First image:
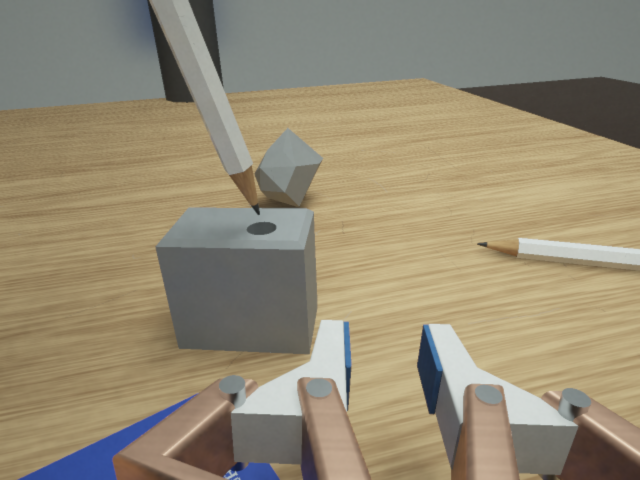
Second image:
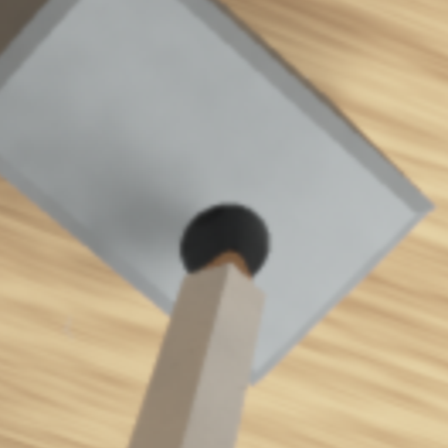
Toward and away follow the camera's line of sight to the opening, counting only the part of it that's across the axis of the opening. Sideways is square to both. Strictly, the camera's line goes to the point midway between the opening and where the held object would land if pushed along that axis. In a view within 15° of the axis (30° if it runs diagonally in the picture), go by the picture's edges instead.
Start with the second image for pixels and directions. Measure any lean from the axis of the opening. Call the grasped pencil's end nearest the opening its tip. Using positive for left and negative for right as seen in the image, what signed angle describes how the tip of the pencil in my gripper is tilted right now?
-13°
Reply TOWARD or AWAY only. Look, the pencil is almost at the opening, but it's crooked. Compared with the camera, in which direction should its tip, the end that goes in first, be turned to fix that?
TOWARD
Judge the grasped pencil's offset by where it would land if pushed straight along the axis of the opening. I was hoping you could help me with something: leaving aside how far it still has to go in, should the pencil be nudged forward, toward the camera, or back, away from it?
back
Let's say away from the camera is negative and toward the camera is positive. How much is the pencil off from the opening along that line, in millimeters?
+0.8 mm
